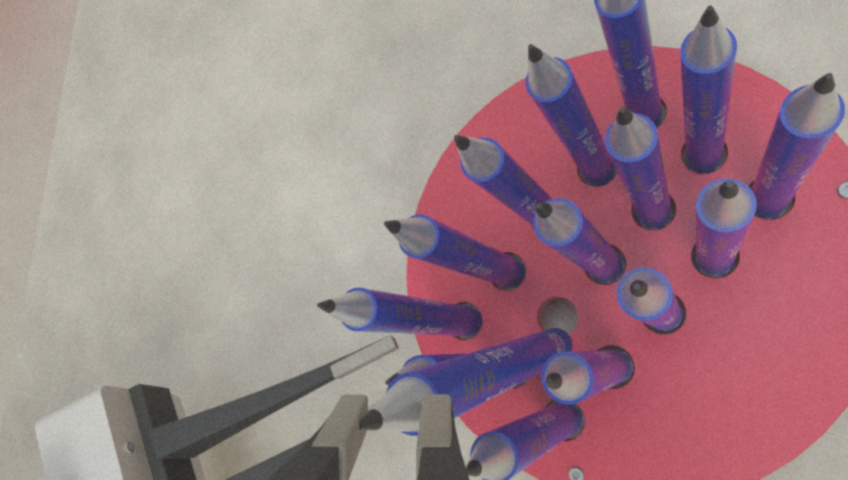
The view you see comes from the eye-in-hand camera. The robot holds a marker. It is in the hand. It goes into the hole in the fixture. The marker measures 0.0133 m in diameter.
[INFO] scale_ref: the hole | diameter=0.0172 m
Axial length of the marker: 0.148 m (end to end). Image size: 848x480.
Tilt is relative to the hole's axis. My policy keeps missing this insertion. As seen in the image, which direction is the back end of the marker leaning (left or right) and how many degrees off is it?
Left, 2 degrees
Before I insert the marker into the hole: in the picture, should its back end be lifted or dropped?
Lifted
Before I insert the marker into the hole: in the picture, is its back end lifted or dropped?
Dropped
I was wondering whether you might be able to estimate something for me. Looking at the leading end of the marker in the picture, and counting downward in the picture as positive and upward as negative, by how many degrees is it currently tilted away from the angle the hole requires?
-6°
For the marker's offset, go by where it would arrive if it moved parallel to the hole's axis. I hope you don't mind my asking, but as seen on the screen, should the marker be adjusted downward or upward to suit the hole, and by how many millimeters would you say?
Upward, 11 mm
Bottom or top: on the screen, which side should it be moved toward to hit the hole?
top
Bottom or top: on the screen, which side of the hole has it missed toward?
bottom
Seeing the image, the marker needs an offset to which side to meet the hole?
The left
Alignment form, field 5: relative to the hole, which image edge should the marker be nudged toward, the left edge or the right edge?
Left edge
